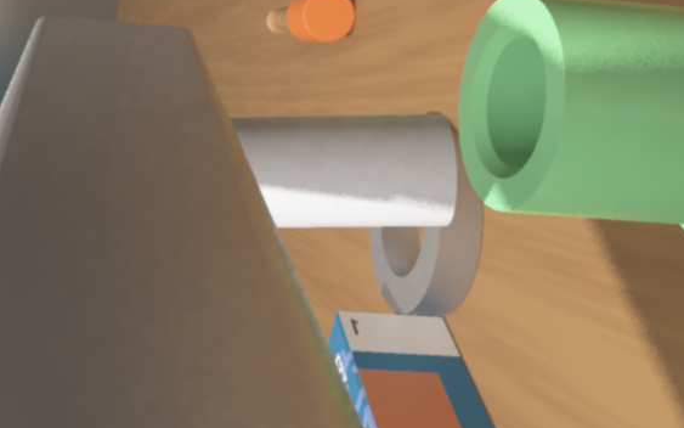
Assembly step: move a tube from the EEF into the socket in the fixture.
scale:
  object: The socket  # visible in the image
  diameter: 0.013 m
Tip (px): (442, 169)
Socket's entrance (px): (505, 100)
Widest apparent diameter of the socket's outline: 131 px
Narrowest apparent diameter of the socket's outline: 62 px
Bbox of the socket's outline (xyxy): [476, 35, 539, 166]
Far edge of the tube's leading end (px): (429, 165)
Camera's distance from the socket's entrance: 10.1 cm

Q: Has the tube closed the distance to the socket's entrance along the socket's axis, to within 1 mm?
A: No
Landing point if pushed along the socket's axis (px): (495, 173)
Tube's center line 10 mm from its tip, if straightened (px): (344, 162)

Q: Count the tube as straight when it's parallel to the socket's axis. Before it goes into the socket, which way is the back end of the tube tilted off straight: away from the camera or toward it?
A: The back end is tilted 10° away from the camera.

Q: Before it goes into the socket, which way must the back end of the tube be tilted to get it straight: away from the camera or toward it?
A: The back end must be tilted 10° toward the camera.

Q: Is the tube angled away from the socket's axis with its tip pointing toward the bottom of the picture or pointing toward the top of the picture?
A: Up

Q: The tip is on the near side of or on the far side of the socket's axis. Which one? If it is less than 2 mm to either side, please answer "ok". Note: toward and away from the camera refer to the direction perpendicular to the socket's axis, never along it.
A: ok

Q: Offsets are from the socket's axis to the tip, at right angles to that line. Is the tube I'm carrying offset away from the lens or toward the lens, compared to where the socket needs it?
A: It's offset away from the lens.
